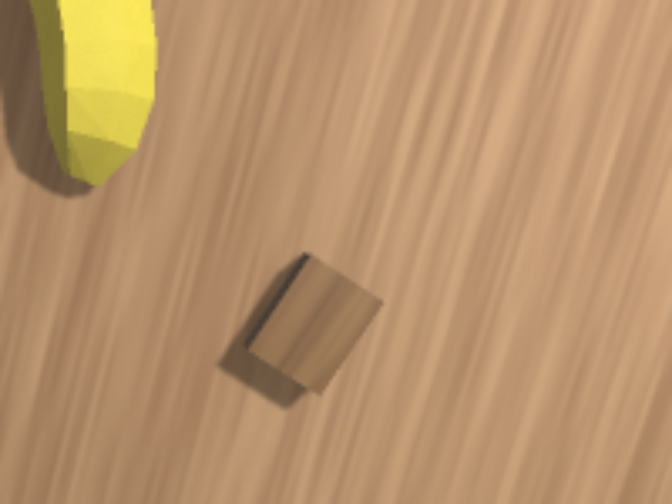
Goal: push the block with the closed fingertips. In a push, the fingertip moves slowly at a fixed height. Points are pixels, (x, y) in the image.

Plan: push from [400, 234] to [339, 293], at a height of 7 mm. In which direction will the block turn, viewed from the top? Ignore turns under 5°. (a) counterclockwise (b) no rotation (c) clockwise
b
